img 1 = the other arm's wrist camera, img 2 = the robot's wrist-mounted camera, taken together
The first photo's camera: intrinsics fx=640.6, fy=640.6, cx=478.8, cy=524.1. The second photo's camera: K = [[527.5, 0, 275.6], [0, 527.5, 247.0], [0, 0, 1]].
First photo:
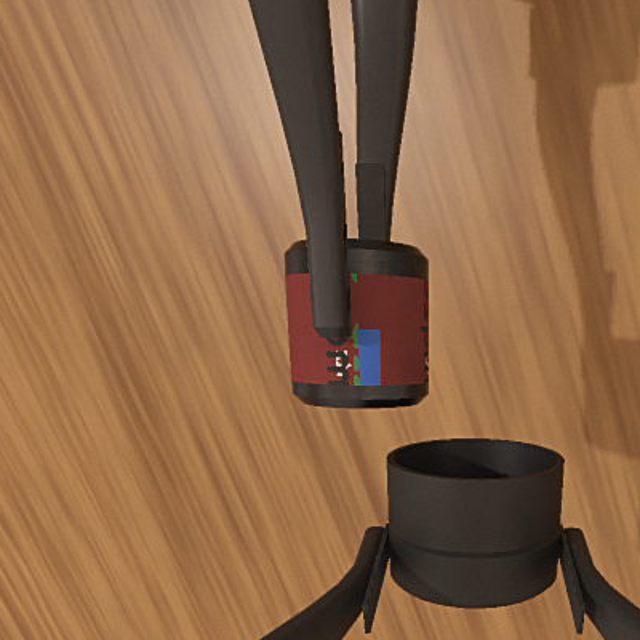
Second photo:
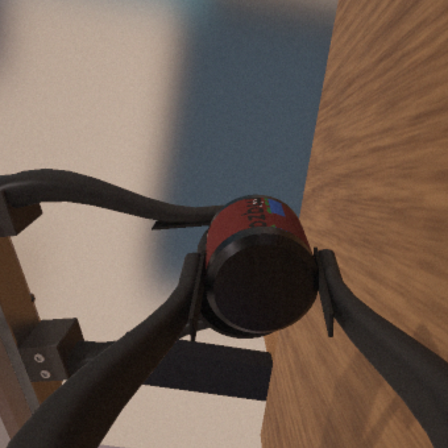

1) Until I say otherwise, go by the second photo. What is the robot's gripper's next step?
Tilt the grasped can's rear end 3.1 degrees left, pivoting on its leading end. Shift the grasped can 3.2 mm left and 25.9 mm farther from the camera. Then push it straight in.
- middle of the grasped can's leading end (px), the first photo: [361, 402]
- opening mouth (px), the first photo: [475, 456]
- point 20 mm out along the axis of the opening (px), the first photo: [477, 362]
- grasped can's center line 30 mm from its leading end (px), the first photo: [357, 255]
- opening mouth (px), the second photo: [246, 293]
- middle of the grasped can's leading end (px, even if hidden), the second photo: [255, 237]
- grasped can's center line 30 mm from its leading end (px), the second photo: [263, 286]
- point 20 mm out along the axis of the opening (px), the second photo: [246, 326]
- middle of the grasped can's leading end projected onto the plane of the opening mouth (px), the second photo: [254, 224]
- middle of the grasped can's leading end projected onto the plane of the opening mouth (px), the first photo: [363, 448]
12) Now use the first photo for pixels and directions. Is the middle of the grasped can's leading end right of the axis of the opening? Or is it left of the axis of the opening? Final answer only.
left
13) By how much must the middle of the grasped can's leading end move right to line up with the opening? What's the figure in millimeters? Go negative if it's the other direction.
24.7
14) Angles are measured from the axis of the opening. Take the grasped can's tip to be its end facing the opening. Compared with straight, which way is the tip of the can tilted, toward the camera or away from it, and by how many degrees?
Toward the camera, 3.0°
